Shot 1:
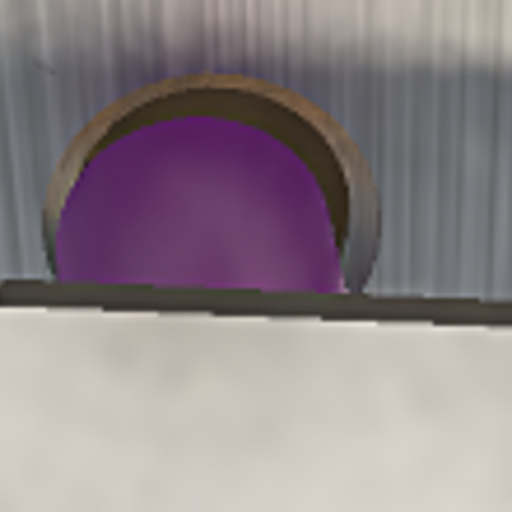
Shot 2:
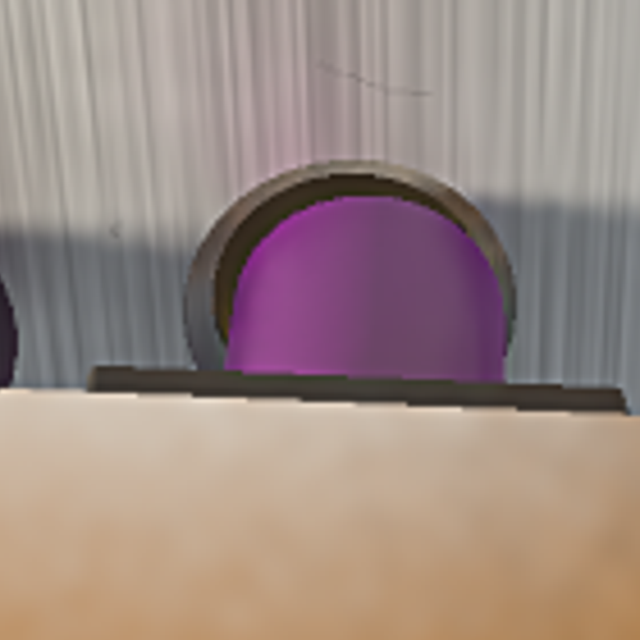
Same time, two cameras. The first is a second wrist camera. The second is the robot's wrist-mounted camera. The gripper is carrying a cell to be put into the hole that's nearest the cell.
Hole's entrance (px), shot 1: (211, 230)
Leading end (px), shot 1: (193, 239)
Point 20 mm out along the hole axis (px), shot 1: (216, 448)
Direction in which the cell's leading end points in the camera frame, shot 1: [-0.07, -0.65, 0.76]
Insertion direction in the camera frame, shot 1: [0.00, -0.66, 0.75]
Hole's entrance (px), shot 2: (349, 314)
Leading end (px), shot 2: (368, 315)
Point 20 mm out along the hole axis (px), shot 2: (360, 527)
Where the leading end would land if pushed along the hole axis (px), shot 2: (368, 310)
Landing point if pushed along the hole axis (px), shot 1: (193, 234)

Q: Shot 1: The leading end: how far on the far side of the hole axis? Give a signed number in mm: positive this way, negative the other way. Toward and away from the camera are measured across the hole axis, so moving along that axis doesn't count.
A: 0

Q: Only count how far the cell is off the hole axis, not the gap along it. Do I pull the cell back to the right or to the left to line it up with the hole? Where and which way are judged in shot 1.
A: right

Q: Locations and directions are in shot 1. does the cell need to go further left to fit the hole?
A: no

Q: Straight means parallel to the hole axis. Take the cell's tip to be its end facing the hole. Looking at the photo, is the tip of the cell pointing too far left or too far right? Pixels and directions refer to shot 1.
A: It's pointing too far left.

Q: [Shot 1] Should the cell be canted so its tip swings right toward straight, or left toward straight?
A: Right

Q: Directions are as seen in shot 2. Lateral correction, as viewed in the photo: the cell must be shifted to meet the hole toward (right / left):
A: Left

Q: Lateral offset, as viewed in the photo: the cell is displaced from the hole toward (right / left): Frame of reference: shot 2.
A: Right
